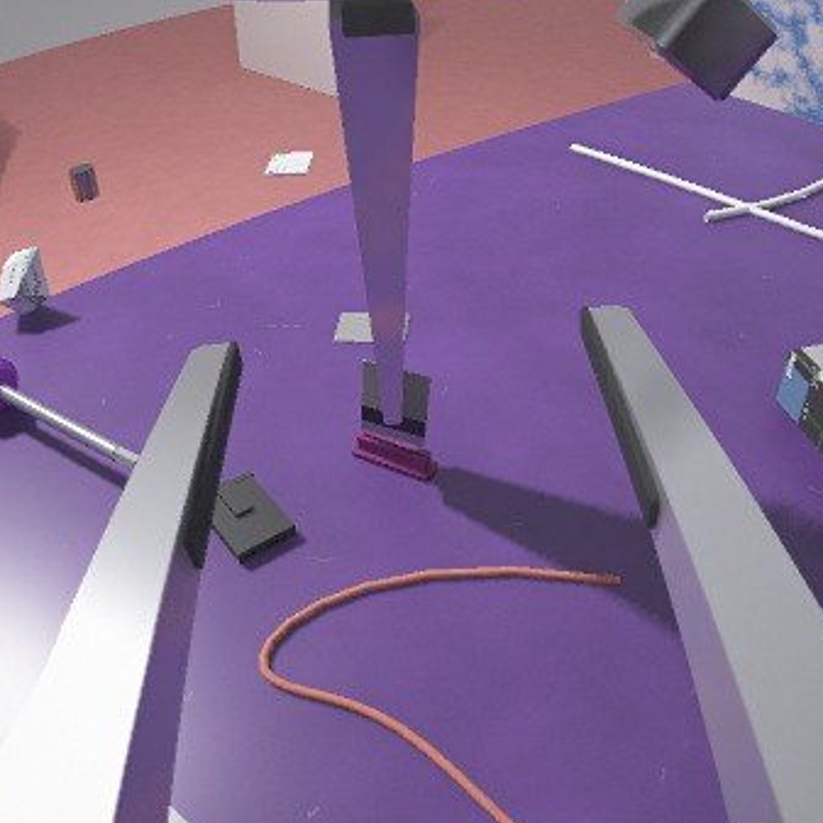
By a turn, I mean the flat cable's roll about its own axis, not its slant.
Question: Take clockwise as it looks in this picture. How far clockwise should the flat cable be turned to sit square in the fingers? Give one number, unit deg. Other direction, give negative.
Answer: -24.4

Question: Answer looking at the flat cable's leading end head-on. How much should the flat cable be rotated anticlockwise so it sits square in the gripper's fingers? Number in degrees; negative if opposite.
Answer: -24.4

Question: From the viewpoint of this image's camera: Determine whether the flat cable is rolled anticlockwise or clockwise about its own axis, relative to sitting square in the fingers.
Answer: clockwise

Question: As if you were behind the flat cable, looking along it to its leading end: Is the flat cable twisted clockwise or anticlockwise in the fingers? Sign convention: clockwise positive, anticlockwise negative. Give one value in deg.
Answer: 24.4
